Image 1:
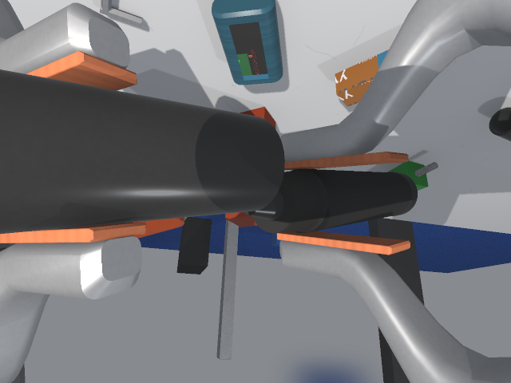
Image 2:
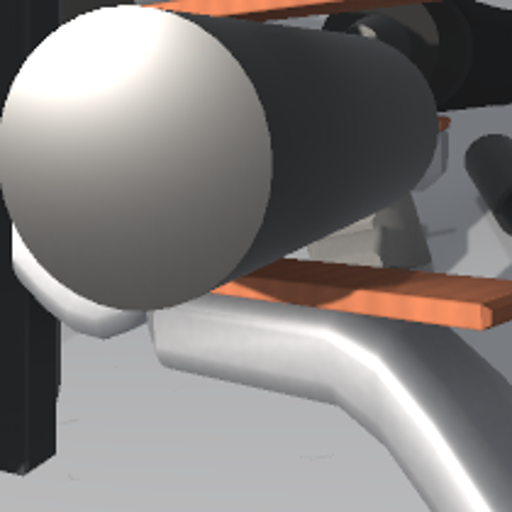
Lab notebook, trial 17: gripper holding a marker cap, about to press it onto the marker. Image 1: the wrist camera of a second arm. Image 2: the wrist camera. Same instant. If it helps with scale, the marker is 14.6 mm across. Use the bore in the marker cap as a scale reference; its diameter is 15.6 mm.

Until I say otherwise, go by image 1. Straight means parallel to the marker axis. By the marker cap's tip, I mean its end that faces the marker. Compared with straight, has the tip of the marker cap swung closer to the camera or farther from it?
closer

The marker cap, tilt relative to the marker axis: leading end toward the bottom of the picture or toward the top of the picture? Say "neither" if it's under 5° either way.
neither

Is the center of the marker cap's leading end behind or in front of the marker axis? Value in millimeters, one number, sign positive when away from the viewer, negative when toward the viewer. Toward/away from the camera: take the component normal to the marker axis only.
-1.0

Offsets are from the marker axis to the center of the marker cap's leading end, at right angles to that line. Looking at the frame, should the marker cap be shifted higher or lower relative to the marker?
Lower

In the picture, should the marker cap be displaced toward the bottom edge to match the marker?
Yes
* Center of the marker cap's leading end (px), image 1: (250, 164)
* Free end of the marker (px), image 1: (249, 204)
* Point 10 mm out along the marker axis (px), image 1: (210, 207)
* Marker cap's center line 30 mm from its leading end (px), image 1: (91, 157)
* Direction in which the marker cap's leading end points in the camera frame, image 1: [0.72, -0.02, 0.69]
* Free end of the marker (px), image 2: (357, 46)
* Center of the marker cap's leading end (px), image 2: (343, 125)
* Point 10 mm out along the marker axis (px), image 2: (326, 44)
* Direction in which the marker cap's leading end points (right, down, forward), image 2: [0.52, -0.04, 0.85]
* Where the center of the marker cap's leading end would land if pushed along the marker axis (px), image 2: (345, 125)
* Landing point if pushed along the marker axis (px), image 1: (252, 164)
